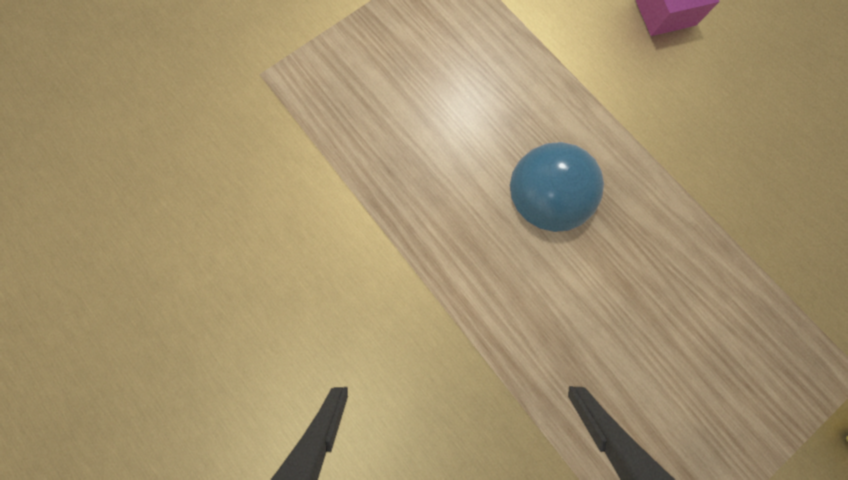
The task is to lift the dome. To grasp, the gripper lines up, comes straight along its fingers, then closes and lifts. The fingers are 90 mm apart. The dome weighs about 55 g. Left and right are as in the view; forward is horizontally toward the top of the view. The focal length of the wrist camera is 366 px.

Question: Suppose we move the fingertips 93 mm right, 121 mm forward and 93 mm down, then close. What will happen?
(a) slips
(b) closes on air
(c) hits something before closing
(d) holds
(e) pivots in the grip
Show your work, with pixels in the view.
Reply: Open fingertips: (509, 185) and (634, 185)
Their height above the table: 24 mm
Way in: clear.
The fingers overlap it by 11 mm from their tips.
They meet a corner or a slope.
That's too steep for friction to hold.
Answer: a

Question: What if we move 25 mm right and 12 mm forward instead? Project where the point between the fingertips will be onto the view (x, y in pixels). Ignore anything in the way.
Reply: (517, 361)

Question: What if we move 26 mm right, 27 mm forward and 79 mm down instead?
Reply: (486, 319)

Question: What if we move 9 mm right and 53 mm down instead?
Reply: (464, 369)

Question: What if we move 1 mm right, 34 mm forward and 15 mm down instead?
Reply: (455, 306)
